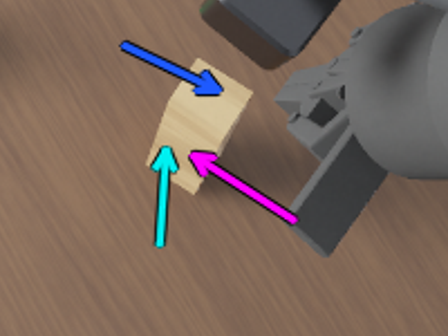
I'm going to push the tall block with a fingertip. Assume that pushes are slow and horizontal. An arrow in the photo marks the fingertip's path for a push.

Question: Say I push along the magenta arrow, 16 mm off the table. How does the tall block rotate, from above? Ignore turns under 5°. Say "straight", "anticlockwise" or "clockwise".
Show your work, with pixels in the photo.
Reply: The push goes from (293, 219) to (193, 155).
In the photo, it goes mostly left.
The center of mass is at (195, 130). Projected to the push's height, it's at (186, 151).
The push's line passes through the center of mass.
Pushing left, through the center of mass, slides it with almost no turn.
Answer: straight
